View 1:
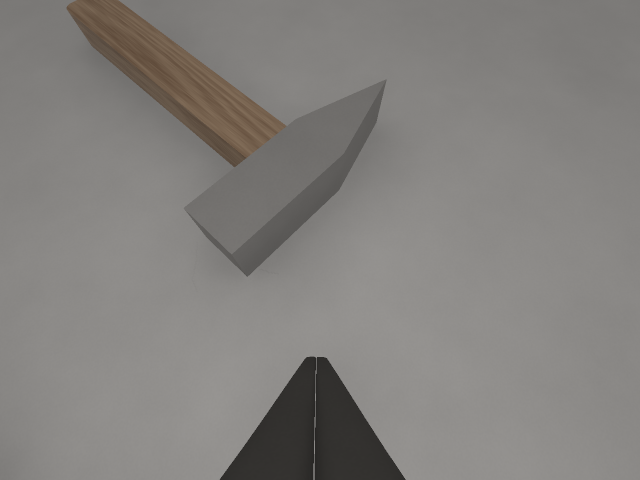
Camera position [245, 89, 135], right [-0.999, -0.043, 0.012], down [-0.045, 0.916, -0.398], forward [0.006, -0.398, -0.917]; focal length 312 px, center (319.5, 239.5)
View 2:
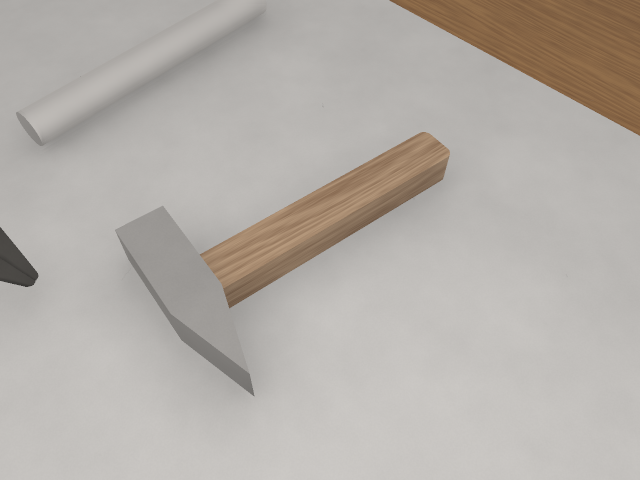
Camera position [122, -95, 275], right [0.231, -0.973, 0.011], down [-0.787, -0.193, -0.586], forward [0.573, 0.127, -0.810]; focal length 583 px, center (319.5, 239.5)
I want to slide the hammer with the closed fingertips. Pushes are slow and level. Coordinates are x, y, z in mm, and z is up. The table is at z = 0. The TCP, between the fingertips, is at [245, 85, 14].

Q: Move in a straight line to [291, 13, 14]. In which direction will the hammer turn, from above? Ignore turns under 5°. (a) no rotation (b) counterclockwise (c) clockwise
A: c

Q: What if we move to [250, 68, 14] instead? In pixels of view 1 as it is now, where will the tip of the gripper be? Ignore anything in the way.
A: [306, 314]

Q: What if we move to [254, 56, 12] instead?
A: [297, 284]

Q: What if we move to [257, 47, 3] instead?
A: [294, 269]
